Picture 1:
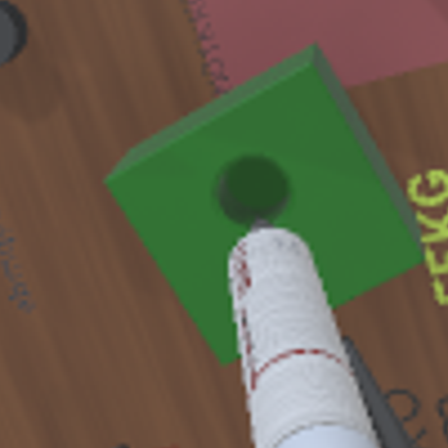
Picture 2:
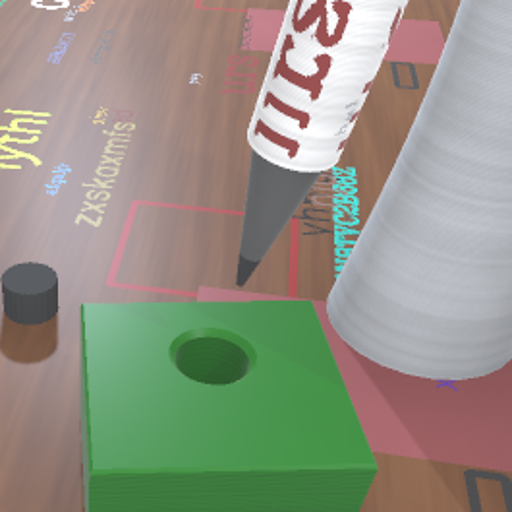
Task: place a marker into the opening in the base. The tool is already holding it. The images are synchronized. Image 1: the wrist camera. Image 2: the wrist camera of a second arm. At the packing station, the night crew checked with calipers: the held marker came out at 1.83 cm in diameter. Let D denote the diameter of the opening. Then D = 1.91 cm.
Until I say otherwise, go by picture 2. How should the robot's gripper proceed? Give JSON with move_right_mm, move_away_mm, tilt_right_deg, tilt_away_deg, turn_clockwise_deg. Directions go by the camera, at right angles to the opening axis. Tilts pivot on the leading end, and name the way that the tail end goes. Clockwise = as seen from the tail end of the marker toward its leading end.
{"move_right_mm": -3.3, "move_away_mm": 1.2, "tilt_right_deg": -8, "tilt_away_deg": 4, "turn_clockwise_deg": 0}
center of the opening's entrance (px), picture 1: (252, 195)
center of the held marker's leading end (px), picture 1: (258, 220)
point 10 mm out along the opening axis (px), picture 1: (249, 205)
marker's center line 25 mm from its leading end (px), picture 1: (267, 253)
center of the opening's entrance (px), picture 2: (212, 355)
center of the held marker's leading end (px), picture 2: (239, 283)
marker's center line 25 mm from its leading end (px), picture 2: (276, 187)
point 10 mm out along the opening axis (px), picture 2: (218, 323)
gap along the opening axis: 22.7 mm
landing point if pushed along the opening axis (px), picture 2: (225, 360)
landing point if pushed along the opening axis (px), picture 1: (266, 196)
